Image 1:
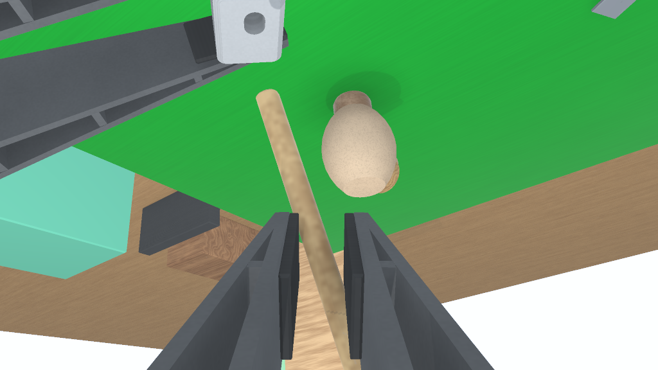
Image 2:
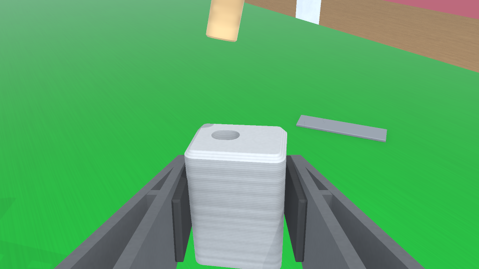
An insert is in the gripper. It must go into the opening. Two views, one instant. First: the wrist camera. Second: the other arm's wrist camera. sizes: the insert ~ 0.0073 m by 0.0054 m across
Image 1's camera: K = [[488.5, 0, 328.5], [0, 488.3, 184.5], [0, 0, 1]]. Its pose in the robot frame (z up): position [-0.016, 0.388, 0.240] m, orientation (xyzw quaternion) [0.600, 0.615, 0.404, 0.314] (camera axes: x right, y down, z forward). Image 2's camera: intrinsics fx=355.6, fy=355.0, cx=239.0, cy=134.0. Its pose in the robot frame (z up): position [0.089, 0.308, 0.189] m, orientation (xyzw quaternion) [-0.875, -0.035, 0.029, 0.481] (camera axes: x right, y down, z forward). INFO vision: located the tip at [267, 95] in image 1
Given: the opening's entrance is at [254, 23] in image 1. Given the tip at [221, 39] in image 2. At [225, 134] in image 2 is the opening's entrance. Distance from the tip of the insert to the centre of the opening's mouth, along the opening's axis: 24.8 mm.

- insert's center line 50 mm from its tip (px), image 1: [334, 297]
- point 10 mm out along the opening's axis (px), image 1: [259, 51]
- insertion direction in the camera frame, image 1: [-0.20, -0.86, 0.48]
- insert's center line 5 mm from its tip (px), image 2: [225, 16]
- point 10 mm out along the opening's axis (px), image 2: [223, 99]
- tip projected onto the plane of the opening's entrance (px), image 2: [225, 134]
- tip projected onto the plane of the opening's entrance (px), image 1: [254, 23]
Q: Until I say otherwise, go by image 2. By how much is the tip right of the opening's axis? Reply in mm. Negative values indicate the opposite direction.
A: 0.0
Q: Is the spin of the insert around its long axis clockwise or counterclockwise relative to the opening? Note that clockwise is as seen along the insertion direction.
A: counterclockwise
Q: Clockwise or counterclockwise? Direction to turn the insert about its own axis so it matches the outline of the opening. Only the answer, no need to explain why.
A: clockwise
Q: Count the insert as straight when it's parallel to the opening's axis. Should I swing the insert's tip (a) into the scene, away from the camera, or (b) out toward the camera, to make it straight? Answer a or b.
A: a
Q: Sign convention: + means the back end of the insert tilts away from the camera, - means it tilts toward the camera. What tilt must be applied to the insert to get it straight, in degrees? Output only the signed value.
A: -7
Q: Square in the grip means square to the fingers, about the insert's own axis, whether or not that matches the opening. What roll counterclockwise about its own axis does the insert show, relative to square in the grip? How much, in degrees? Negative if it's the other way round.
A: 12
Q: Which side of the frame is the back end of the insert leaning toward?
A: Right
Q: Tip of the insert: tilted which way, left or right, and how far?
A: 13° to the left
